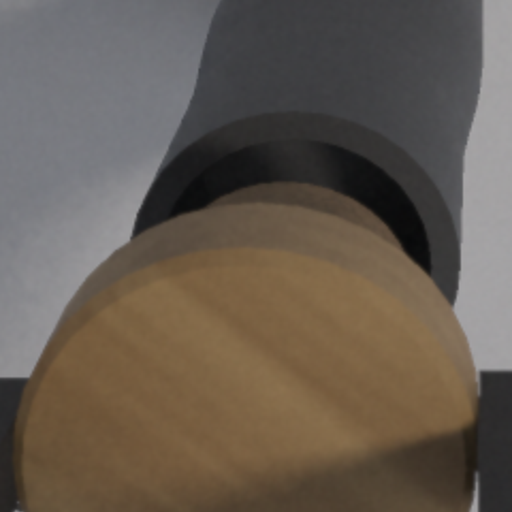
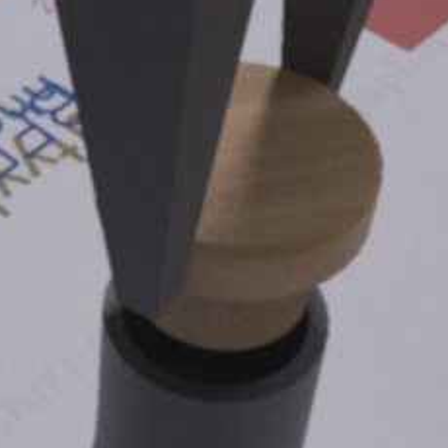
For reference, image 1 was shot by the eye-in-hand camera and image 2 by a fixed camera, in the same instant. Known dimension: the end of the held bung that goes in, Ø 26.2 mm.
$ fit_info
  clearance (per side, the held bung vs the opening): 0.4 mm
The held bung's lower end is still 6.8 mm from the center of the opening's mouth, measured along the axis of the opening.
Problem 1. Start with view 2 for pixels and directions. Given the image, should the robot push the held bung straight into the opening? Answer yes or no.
Yes. It's lined up and straight, so guide it straight in.
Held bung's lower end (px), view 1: [286, 303]
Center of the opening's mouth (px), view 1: [295, 266]
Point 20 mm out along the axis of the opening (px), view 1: [268, 376]
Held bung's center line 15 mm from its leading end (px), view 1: [265, 390]
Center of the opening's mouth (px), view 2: [214, 312]
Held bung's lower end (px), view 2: [220, 282]
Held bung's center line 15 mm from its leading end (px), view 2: [230, 209]
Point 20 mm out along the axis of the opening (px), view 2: [227, 217]
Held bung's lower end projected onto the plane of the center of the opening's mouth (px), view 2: [216, 312]
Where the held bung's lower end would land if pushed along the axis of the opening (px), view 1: [295, 268]
